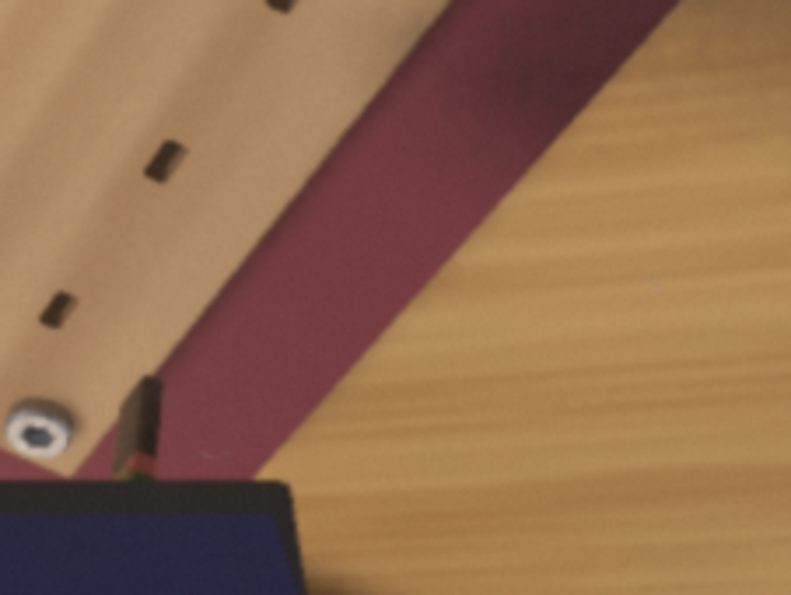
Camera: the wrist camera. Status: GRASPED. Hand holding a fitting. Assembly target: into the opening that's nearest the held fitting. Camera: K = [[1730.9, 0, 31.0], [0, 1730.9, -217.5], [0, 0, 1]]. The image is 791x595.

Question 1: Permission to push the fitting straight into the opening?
Yes. It's lined up and straight, so guide it straight in.

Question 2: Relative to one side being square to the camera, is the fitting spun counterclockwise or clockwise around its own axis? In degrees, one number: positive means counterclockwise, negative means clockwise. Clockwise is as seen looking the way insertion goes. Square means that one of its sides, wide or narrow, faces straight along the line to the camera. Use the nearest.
-23
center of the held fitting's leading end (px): (141, 394)
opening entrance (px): (165, 161)
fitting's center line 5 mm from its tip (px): (134, 460)
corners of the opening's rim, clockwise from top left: (166, 137), (191, 148), (164, 185), (140, 174)
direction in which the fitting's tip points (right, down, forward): [0.14, -0.51, 0.85]
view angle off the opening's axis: 43°
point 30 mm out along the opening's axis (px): (128, 518)
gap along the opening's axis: 0.0210 m
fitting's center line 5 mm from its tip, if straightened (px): (134, 460)
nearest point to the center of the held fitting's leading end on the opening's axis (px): (141, 393)
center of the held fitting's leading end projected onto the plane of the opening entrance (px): (166, 162)
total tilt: 0°
